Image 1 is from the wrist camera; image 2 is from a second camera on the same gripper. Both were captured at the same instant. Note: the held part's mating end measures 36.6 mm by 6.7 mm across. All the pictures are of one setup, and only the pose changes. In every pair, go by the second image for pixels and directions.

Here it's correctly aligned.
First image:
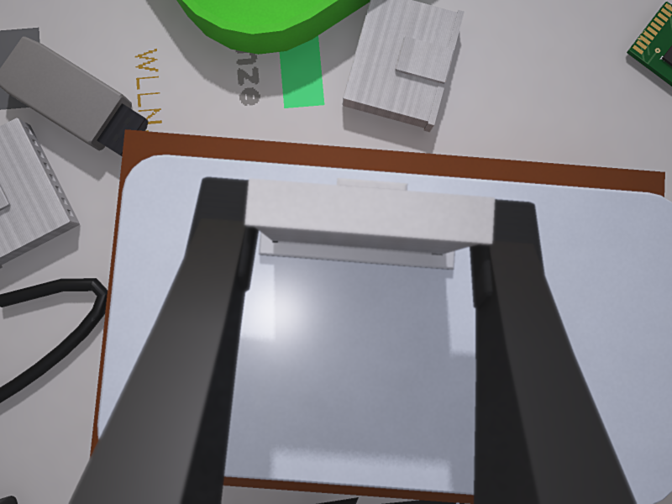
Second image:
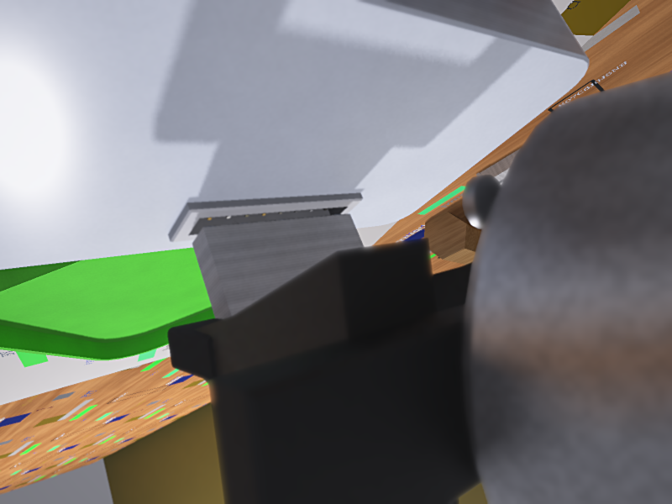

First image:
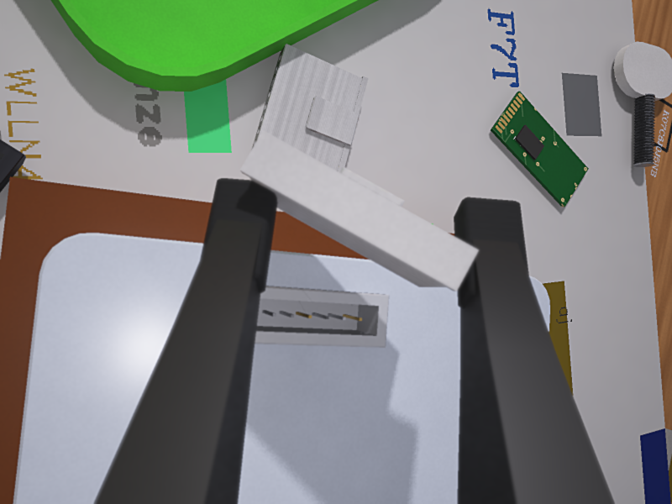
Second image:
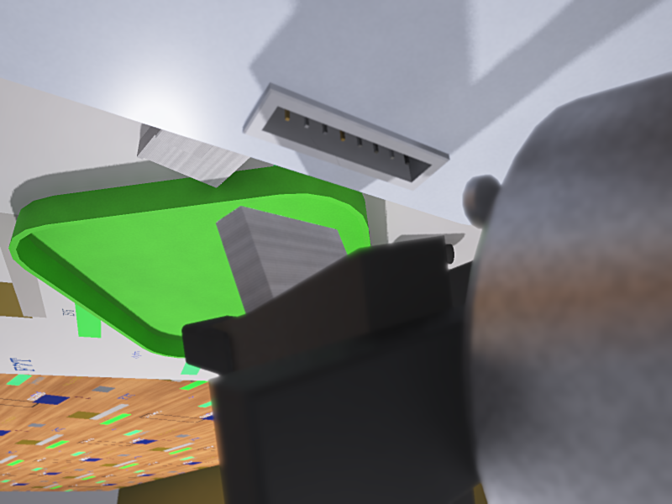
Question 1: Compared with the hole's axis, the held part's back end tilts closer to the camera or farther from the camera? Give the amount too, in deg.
farther, 12°
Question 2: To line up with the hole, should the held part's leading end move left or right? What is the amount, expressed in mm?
right, 15 mm
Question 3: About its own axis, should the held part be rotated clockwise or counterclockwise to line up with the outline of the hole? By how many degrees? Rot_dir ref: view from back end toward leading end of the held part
counterclockwise, 25°
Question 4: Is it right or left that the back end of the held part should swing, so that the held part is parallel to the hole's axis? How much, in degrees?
left, 17°
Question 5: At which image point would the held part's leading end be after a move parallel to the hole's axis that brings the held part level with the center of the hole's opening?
(283, 191)

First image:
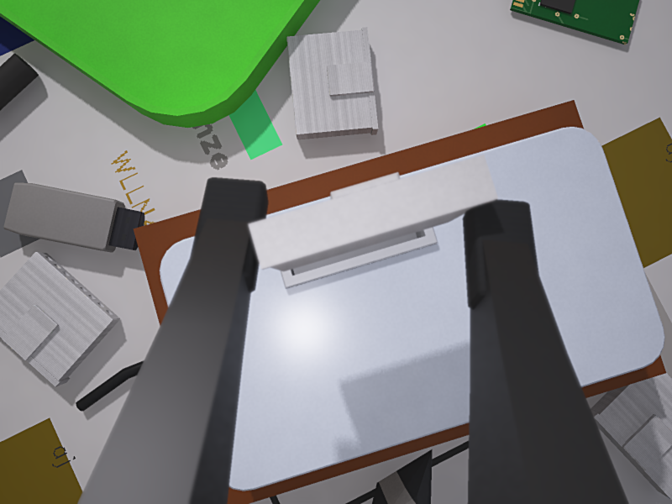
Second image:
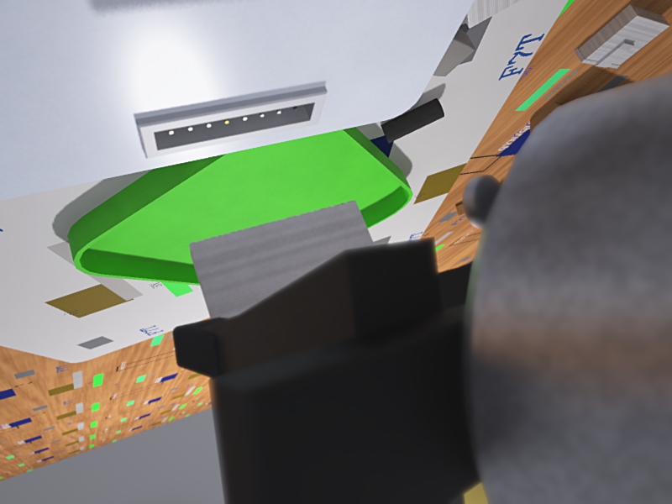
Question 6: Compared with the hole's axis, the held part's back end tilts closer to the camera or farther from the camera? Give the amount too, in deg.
0°
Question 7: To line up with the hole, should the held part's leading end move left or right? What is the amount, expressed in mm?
0 mm
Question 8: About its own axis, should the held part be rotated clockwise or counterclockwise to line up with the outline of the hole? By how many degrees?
0°
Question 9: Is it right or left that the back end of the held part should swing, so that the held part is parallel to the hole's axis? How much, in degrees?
0°
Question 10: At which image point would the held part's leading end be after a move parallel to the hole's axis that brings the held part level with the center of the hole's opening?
(237, 126)

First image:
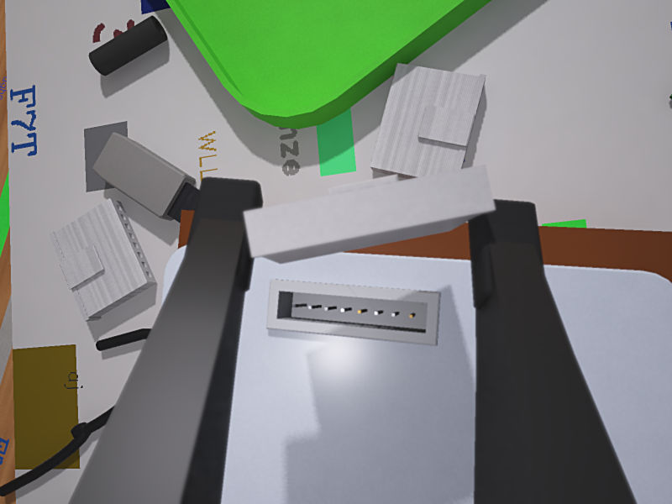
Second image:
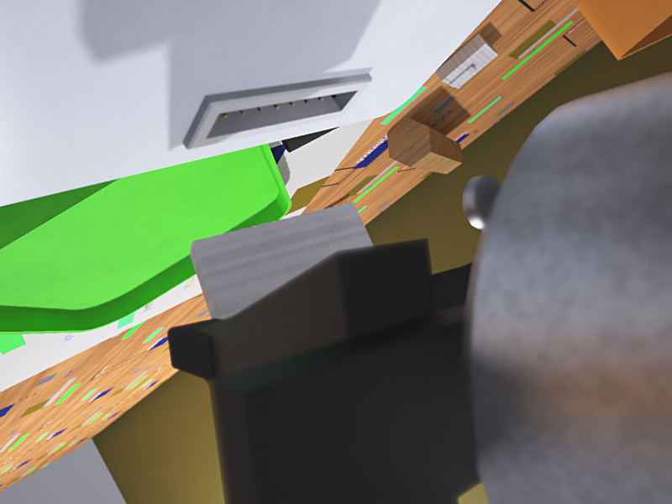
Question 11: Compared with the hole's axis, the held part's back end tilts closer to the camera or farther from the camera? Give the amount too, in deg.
closer, 8°
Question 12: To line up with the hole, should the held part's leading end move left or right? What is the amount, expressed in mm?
right, 15 mm
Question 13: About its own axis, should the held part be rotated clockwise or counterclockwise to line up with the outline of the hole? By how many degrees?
clockwise, 15°
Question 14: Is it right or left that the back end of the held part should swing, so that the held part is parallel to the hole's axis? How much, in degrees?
right, 9°
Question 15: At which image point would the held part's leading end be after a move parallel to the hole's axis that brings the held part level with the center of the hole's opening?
(237, 167)

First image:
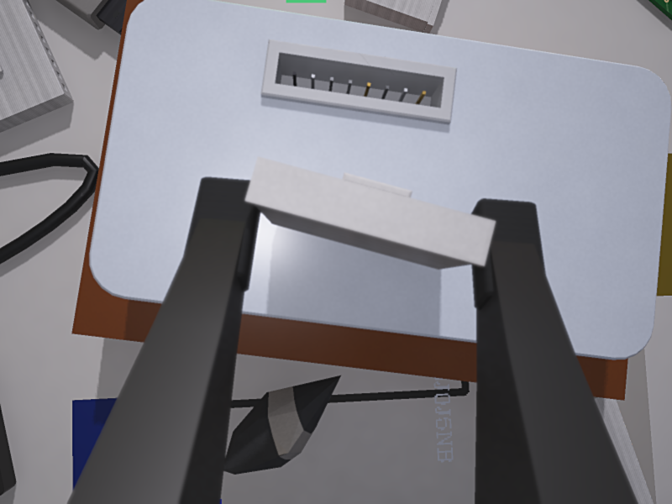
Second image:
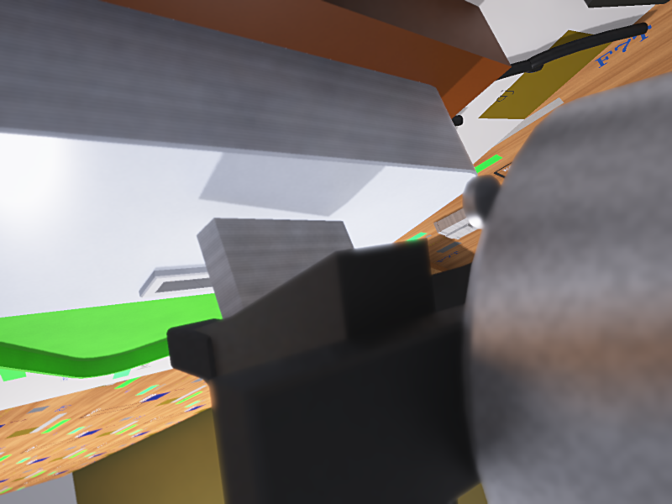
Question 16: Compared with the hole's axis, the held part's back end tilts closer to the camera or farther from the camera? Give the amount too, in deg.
farther, 1°
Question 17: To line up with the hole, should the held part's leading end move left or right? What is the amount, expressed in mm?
left, 15 mm
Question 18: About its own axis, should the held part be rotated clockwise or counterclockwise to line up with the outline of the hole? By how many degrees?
counterclockwise, 8°
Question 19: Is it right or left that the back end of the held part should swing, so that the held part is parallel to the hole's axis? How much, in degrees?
left, 2°
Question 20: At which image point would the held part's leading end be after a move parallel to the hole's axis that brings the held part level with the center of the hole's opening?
(275, 220)
